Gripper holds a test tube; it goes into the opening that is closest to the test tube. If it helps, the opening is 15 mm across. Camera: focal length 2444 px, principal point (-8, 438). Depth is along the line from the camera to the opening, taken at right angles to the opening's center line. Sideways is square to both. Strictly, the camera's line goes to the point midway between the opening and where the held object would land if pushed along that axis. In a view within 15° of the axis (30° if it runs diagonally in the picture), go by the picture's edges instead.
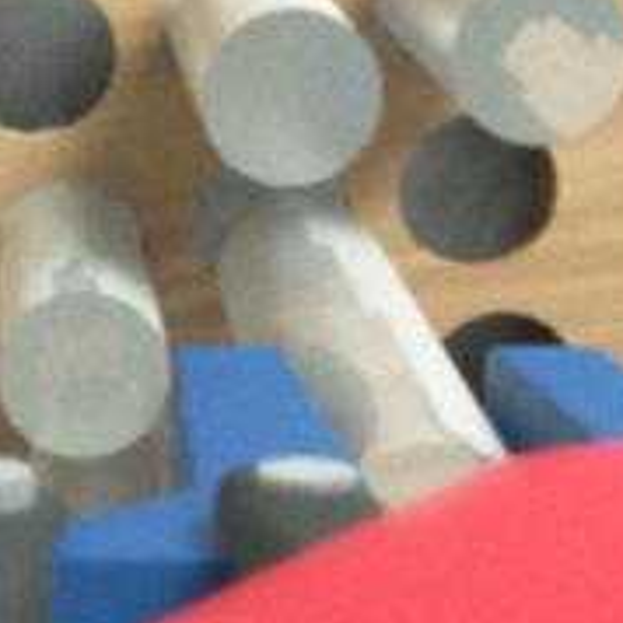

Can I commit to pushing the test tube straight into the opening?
Yes. It's lined up and straight, so slide it straight in.
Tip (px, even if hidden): (298, 271)
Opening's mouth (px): (273, 226)
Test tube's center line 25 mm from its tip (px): (337, 353)
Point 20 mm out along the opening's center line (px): (298, 280)
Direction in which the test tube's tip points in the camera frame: [0.00, -0.32, 0.95]
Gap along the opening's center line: 18.1 mm
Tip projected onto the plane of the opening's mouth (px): (275, 222)
